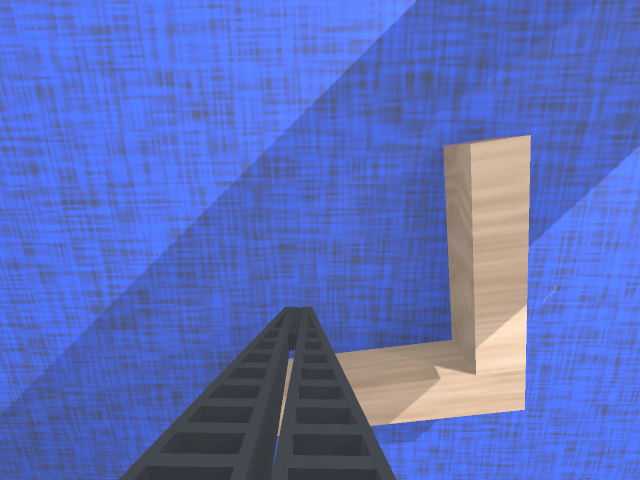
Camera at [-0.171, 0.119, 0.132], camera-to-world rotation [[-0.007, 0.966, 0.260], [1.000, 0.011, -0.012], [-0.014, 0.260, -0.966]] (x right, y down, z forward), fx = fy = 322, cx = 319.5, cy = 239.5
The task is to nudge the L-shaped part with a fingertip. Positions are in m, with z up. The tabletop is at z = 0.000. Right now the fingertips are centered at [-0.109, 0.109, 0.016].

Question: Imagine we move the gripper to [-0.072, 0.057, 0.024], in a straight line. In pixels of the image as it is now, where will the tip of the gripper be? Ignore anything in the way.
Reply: [168, 405]

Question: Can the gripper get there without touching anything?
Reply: Yes.
